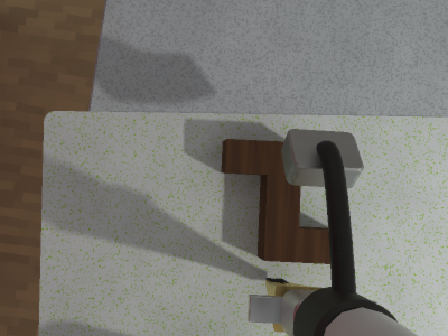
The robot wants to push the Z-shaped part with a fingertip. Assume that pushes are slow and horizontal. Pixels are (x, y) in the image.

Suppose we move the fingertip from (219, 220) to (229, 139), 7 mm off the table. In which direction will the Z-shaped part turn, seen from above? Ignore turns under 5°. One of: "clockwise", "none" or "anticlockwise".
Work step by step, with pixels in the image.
In the image, it goes mostly up.
The center of mass is at (279, 201).
The push's line passes left of the center of mass.
Pushing up, left of the center of mass, turns it clockwise.
Answer: clockwise
